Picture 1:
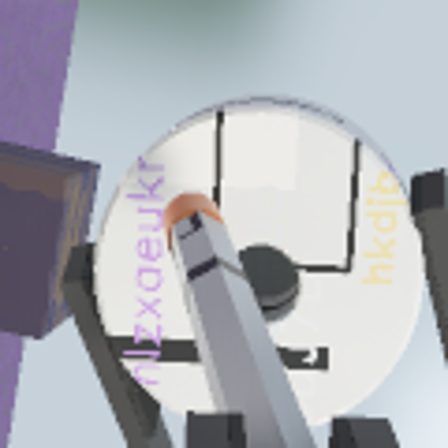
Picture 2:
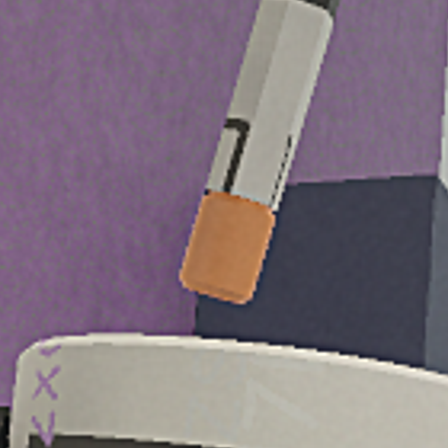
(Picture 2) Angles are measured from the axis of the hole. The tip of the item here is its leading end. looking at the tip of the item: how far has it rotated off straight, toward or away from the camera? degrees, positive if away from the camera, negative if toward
+9°

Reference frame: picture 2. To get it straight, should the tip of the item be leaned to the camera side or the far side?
Lean it 9° to the camera side.

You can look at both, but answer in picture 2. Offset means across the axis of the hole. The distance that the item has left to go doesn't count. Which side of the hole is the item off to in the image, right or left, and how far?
Left, 7.5 mm

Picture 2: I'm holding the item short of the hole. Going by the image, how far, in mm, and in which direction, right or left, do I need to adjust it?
7.5 mm, right

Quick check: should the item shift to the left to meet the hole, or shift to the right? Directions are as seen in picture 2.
It should shift to the right.

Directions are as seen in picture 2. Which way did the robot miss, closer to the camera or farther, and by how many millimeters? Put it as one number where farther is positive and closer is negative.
+13.9 mm

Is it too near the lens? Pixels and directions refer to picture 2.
No

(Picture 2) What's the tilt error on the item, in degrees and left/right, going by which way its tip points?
10° left

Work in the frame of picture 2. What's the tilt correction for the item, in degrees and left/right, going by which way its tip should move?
10° right

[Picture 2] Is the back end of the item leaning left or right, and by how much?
Right, 10°
